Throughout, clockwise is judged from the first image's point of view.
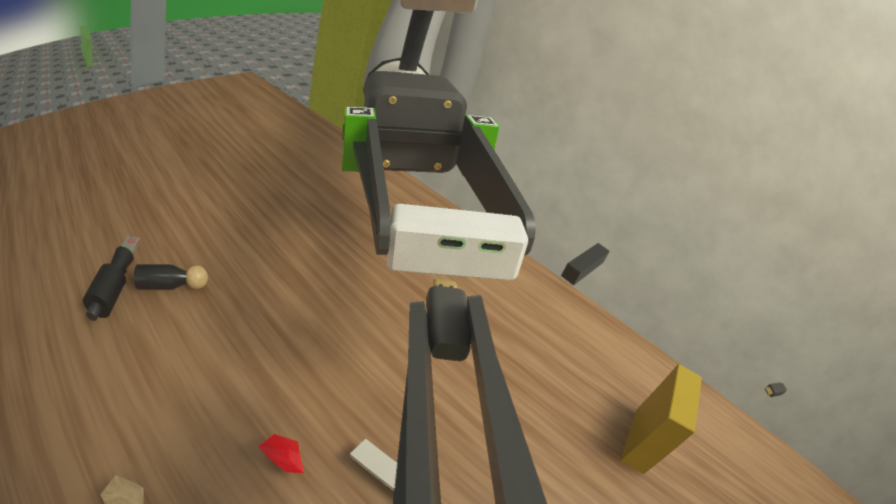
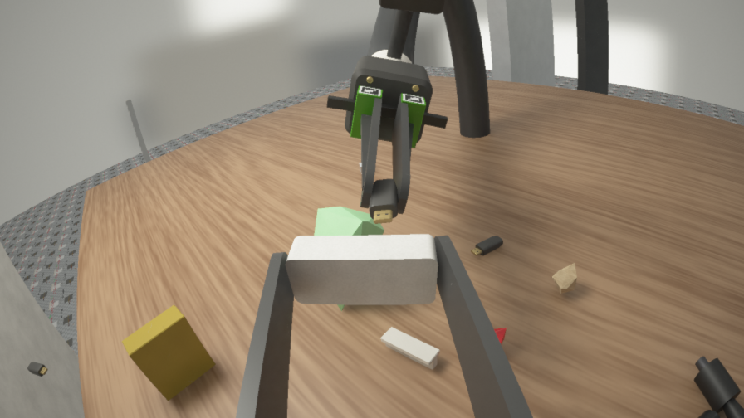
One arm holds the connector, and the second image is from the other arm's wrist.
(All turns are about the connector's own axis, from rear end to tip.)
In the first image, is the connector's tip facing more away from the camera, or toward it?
Away
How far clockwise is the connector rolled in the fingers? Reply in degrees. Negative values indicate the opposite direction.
+18.3
